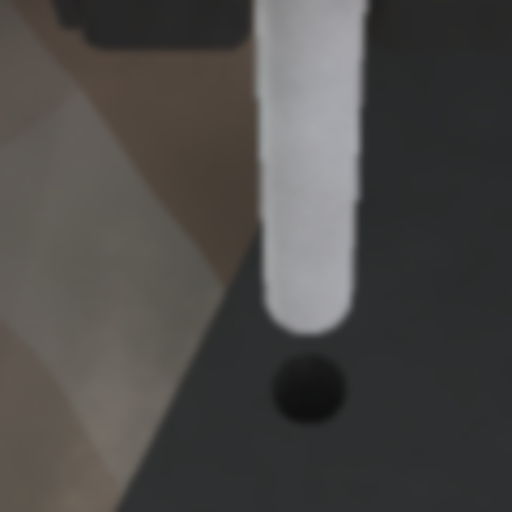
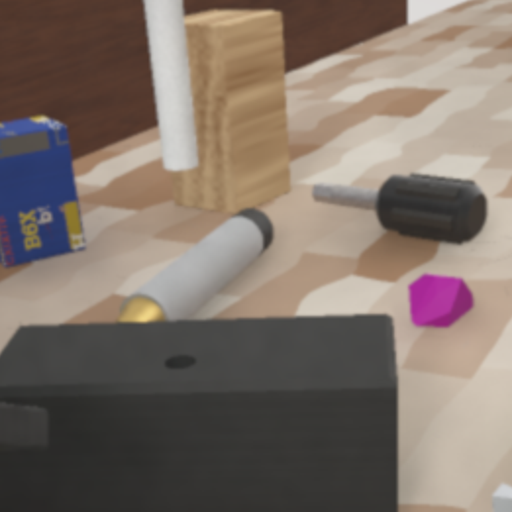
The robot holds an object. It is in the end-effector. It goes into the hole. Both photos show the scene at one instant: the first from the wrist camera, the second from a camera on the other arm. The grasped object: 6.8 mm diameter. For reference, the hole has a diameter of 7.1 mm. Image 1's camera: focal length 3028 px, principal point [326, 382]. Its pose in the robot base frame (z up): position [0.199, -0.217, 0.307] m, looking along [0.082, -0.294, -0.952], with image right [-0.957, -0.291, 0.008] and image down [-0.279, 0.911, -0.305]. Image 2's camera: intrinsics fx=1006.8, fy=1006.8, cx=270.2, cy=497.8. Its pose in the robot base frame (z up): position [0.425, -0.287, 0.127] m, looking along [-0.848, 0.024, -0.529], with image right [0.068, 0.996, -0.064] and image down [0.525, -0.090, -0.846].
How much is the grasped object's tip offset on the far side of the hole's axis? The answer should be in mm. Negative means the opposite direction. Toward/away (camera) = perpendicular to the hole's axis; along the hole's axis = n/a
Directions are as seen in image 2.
1.1

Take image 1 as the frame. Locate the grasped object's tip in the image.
[308, 293]

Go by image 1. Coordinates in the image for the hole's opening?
[308, 389]

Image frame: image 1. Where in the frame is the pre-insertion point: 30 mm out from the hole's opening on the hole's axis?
[309, 280]

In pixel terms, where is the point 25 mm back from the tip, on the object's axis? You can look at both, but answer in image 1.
[309, 177]

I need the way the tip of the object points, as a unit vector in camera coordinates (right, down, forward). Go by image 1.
[-0.01, 0.30, 0.95]

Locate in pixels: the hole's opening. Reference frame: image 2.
[180, 362]

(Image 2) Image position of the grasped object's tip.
[181, 165]

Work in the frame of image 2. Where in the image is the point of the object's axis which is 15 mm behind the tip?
[172, 84]

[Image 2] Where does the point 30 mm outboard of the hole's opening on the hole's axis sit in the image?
[163, 224]

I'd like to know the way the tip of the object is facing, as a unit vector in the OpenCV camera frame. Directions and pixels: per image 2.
[0.06, 0.85, 0.53]

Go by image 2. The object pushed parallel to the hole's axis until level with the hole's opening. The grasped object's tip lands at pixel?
[202, 357]

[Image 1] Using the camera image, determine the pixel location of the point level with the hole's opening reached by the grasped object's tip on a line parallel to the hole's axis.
[307, 440]

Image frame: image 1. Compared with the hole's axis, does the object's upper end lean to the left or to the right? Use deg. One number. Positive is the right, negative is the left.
0
